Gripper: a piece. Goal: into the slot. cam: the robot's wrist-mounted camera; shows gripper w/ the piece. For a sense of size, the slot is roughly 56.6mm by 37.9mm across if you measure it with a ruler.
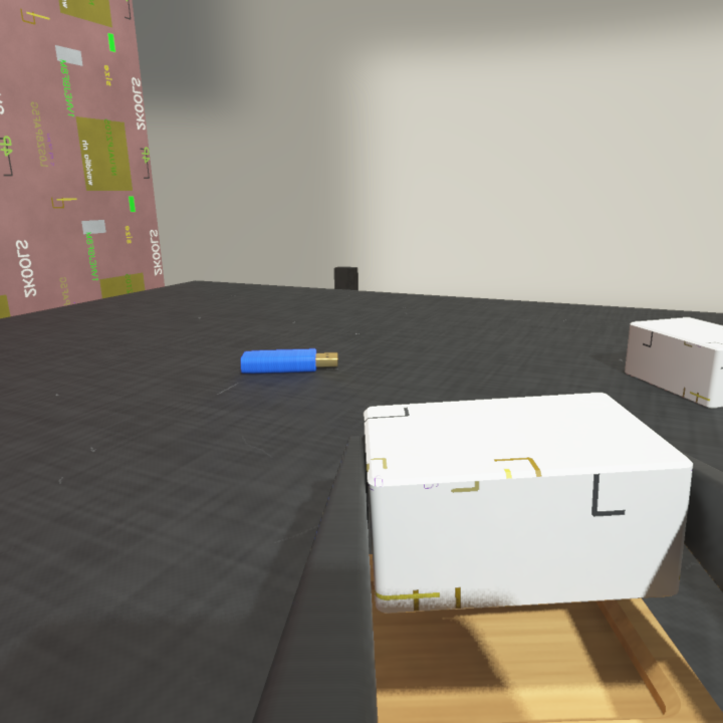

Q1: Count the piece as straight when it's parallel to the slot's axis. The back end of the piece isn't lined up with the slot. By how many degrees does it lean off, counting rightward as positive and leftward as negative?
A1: -2°
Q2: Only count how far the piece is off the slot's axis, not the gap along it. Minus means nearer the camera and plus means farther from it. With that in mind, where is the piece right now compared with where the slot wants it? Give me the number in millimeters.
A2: +10.8 mm
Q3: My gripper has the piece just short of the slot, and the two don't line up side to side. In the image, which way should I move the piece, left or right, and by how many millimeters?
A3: Left, 3.4 mm
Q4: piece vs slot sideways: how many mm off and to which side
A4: 3.4 mm, right
